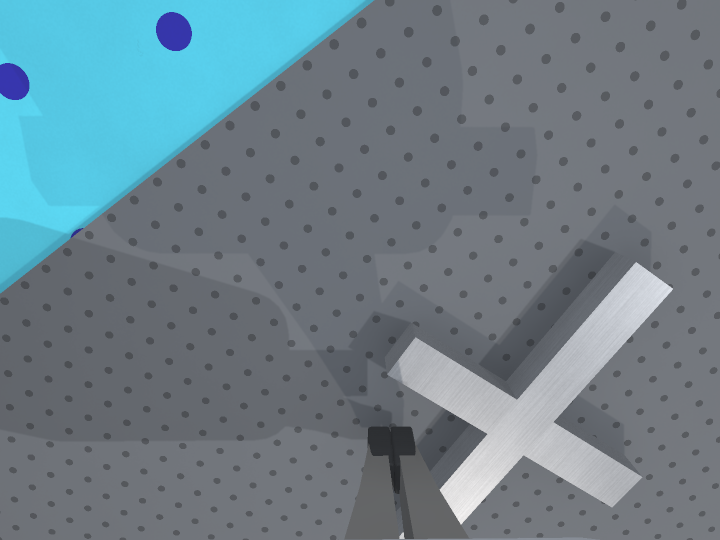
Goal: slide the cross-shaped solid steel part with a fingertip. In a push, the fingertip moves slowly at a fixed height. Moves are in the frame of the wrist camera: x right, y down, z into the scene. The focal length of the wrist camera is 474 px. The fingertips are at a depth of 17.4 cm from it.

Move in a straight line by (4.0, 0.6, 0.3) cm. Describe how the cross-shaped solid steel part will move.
It slides, and turns counterclockwise by about 20° (seen from above).
